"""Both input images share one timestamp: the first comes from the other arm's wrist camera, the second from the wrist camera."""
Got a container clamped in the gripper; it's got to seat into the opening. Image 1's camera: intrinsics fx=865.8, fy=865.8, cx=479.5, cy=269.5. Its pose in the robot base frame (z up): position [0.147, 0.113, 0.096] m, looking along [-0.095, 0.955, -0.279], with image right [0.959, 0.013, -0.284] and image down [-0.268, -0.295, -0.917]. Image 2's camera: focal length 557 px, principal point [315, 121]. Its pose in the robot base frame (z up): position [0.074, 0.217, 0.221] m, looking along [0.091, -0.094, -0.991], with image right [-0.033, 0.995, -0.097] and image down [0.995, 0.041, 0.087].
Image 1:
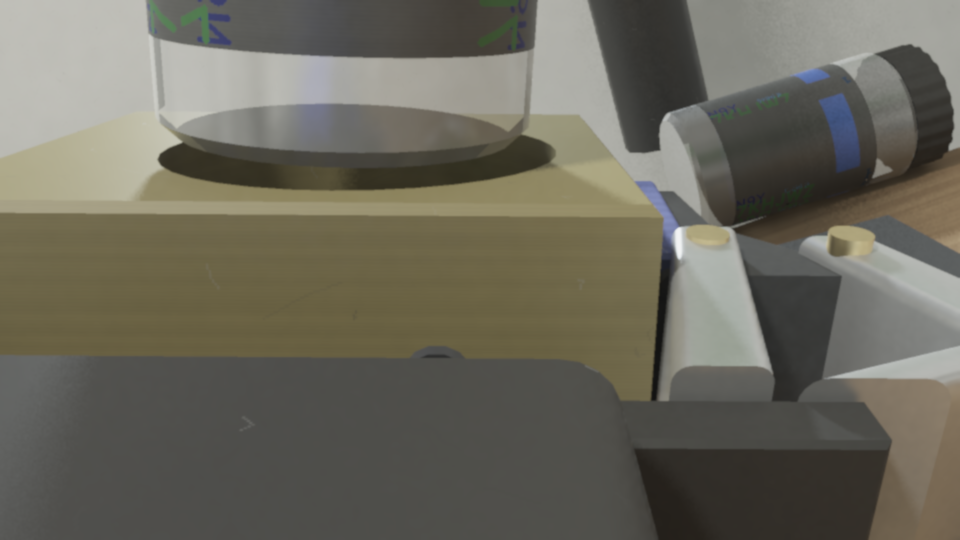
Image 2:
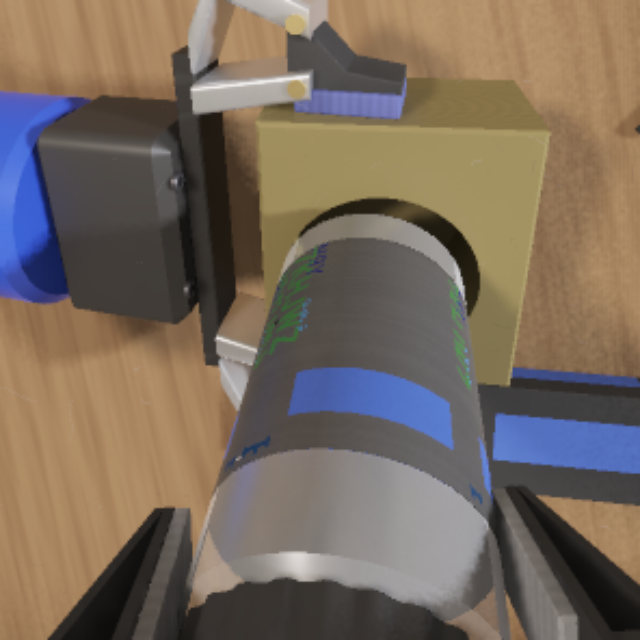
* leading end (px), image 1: [348, 130]
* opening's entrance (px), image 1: [362, 148]
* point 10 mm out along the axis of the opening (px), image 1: [359, 67]
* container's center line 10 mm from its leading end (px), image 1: [348, 45]
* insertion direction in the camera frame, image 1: [-0.01, 0.95, 0.30]
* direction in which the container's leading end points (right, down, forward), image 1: [-0.05, 0.94, 0.34]
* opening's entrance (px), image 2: [380, 282]
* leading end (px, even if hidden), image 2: [370, 284]
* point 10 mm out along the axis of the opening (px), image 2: [380, 309]
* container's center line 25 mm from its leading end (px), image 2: [363, 366]
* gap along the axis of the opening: 2.7 mm
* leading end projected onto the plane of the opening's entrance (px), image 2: [371, 277]
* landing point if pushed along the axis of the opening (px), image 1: [349, 152]

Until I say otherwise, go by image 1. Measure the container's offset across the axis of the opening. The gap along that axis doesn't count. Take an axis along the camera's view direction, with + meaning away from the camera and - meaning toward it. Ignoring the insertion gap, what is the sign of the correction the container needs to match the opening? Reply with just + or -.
+

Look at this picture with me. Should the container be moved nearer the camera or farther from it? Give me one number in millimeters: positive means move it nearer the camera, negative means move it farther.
-2.3 mm

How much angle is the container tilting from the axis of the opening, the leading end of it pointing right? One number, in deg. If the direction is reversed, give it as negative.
-2

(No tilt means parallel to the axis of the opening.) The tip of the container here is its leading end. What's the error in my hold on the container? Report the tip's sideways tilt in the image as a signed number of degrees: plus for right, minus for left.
-2°

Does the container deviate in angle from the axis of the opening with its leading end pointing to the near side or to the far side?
far side

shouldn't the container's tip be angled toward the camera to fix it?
yes
